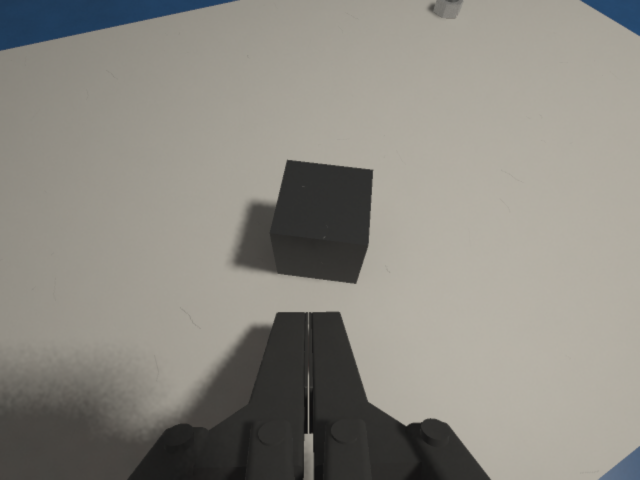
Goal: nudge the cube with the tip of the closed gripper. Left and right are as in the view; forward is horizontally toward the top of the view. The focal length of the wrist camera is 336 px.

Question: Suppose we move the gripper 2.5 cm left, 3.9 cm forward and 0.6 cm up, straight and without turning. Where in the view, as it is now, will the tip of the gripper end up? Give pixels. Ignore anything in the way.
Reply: [240, 214]

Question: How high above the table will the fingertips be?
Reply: 2.0 cm

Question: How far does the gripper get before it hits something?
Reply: About 2.3 cm

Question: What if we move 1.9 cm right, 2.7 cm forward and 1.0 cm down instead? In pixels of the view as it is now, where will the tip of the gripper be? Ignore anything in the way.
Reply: [360, 266]
